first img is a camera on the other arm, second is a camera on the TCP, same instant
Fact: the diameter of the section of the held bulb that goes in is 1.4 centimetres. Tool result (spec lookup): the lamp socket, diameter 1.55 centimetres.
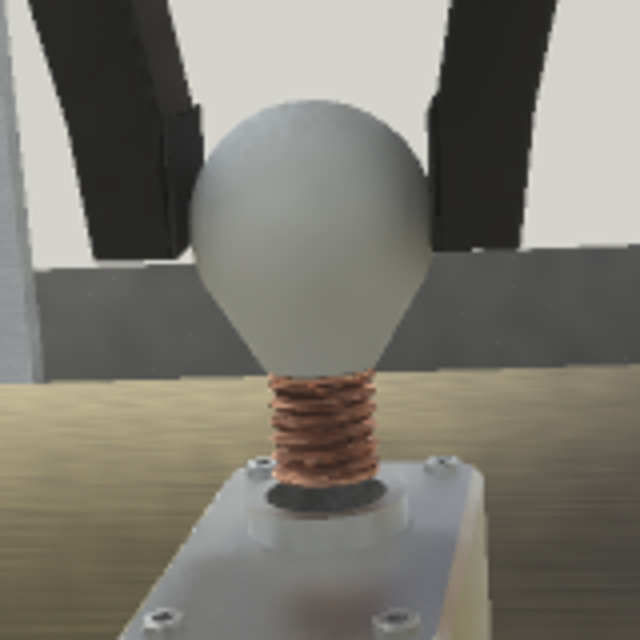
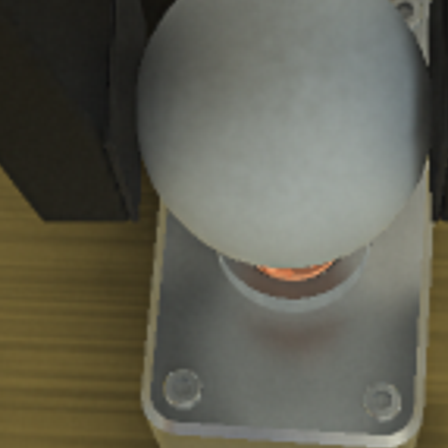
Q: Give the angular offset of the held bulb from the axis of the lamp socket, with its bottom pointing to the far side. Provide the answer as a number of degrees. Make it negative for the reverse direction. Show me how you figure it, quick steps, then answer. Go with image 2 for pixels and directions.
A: If it were straight, the held bulb would be seen about 24° from end-on
It's seen about 21° from end-on
Its back end leans 24 - 21 = 3° to the near side, so its bottom points to the far side
So: +3
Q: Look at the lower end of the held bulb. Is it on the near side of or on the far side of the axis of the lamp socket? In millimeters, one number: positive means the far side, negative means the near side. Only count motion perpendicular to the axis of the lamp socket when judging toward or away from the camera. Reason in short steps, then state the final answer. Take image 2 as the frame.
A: Image 2: bottom at (292, 230), lamp socket at (293, 224)
Image 1: bottom at (326, 474), lamp socket at (326, 492)
Let g be the gap along the axis, d the offset away from image 2's camera, and s the offset to the right in image 2
s ≈ -0.1 mm
In image 2 it looks -0.7 mm out along the axis: 0.42 g + 0.91 d = -0.7
In image 1 it looks 2.3 mm out along the axis: 0.95 g - 0.31 d + 0.02 s = 2.3
Solving: g = 1.9 mm, d = -1.6 mm
So: -1.6
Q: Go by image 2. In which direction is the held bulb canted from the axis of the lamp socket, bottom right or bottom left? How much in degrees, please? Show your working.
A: Bottom at (292, 230)
30 mm back along its center line: (285, 124)
If it were straight, that would be at (287, 108)
The difference has a component of 2.4 px left
At about 9.55 px/mm, that's 2.4 / 9.55 = 0.3 mm
Its back end leans asin(0.3 / 30) = 1° that way, so its bottom points right
So: Right, 1°
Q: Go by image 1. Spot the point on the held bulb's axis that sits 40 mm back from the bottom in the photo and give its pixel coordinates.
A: (309, 159)
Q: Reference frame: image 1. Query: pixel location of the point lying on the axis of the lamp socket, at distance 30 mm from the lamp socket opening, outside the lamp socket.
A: (310, 258)
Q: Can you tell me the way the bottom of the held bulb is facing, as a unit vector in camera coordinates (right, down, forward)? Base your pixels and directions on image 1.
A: [0.05, 0.99, 0.15]
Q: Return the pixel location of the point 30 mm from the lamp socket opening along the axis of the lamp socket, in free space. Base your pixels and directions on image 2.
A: (288, 103)
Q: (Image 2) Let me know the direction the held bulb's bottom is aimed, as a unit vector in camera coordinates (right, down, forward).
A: [-0.01, 0.14, 0.99]
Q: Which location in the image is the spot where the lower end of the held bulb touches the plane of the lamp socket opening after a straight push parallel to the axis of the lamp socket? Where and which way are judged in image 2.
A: (292, 236)
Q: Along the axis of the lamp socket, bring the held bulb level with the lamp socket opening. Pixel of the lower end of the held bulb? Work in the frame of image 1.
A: (327, 488)
